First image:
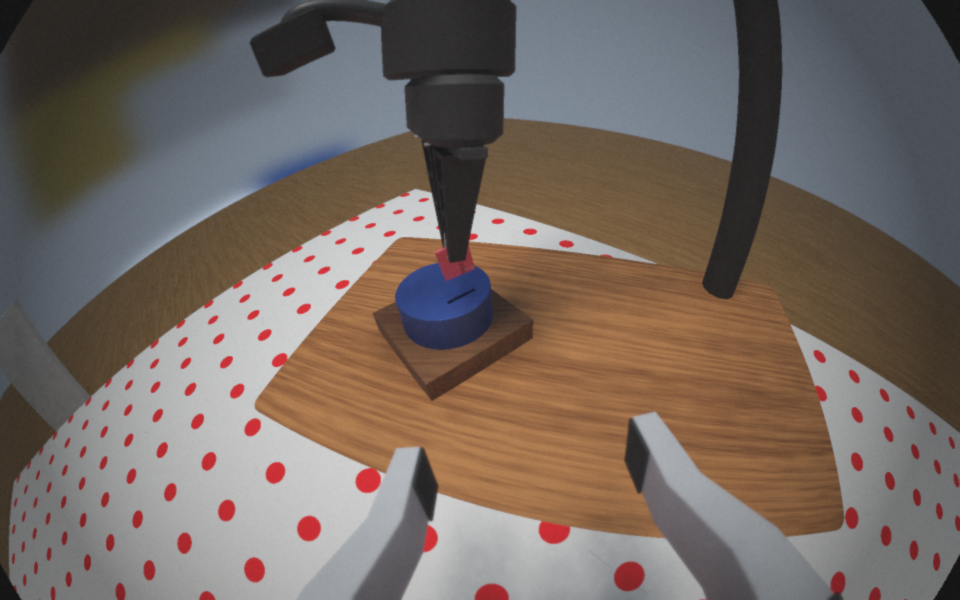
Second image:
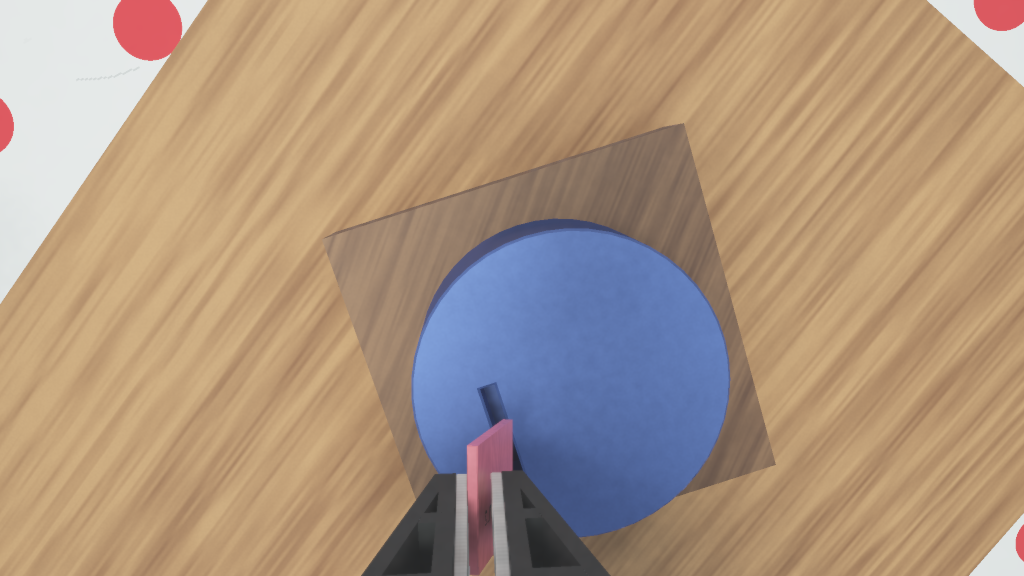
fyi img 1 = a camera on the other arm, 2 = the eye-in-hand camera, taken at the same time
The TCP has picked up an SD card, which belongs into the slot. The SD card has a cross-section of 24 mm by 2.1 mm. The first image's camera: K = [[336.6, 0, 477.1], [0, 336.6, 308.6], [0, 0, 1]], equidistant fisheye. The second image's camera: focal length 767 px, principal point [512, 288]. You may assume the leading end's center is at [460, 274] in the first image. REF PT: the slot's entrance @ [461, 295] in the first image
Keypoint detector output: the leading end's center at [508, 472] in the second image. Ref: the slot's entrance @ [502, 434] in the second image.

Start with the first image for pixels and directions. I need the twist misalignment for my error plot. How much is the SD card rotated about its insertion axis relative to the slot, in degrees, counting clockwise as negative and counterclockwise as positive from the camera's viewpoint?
-16°
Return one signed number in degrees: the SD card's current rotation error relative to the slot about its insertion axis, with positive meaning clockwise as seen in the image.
16
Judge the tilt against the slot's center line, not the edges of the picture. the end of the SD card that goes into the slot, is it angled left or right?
right
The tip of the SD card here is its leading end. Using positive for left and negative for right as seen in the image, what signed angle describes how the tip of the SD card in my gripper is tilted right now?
-7°
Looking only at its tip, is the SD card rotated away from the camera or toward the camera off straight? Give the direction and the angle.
Away from the camera, 17°
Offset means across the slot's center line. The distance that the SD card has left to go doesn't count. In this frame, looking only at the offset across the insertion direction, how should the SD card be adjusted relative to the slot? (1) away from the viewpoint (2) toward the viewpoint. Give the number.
2
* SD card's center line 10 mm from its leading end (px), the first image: [457, 265]
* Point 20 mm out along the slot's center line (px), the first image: [458, 274]
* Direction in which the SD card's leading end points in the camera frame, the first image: [0.17, 0.52, 0.84]
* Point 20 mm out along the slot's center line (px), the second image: [506, 465]
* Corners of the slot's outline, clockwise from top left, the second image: [479, 389], [494, 385], [525, 477], [511, 482]
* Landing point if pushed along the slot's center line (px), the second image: [504, 440]
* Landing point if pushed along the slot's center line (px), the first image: [463, 294]
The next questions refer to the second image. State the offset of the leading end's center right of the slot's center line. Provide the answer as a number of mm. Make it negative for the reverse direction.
0.2
